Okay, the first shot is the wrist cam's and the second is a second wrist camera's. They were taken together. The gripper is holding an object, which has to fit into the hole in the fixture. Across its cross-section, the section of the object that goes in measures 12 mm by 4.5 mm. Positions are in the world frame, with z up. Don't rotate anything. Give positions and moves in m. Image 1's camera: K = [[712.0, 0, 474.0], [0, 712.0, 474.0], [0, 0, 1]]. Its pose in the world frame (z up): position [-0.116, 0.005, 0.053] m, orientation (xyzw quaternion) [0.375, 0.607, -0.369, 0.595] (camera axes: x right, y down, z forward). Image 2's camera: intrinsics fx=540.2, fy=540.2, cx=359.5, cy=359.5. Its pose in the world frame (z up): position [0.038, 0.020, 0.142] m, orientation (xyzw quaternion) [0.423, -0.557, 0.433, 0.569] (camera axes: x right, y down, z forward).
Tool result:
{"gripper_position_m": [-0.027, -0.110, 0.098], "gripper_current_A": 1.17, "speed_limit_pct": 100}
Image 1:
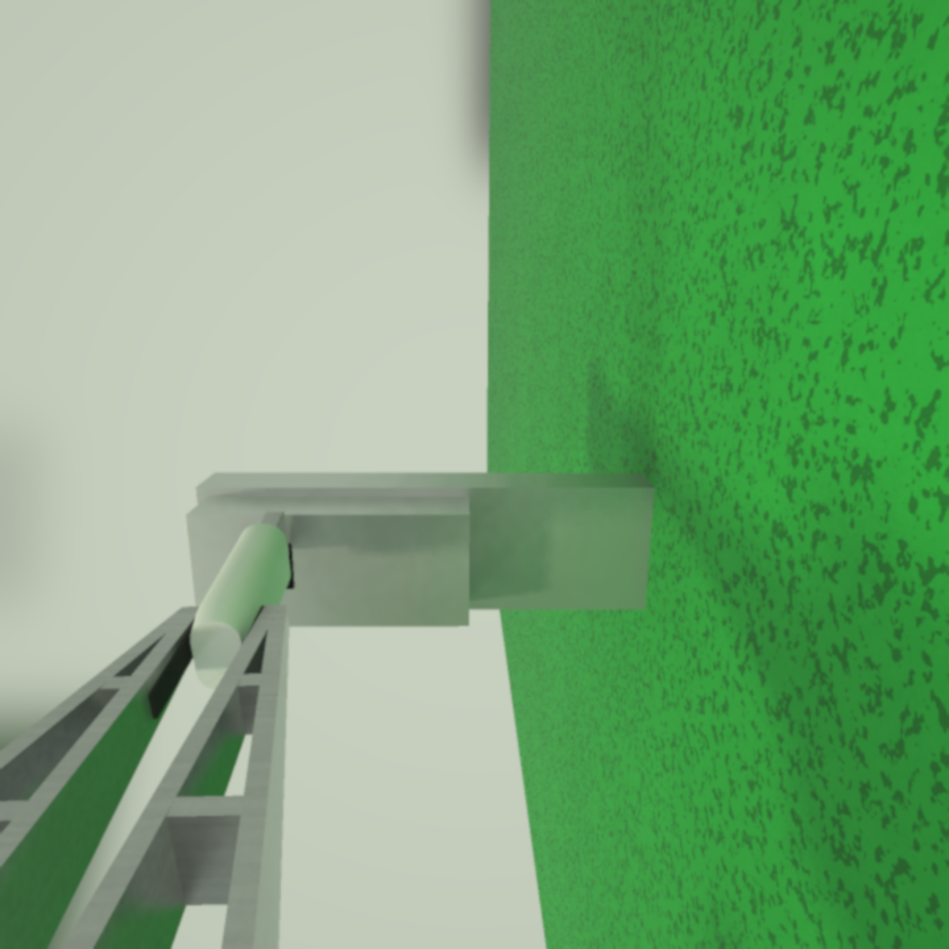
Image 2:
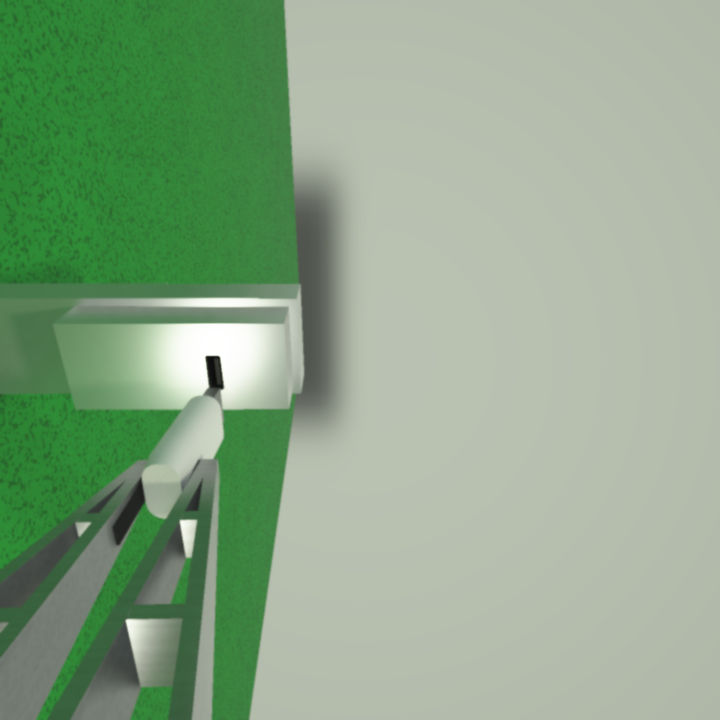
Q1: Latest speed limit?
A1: 100%
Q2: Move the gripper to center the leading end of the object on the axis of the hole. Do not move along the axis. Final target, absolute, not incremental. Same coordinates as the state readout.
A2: [-0.017, -0.108, 0.098]
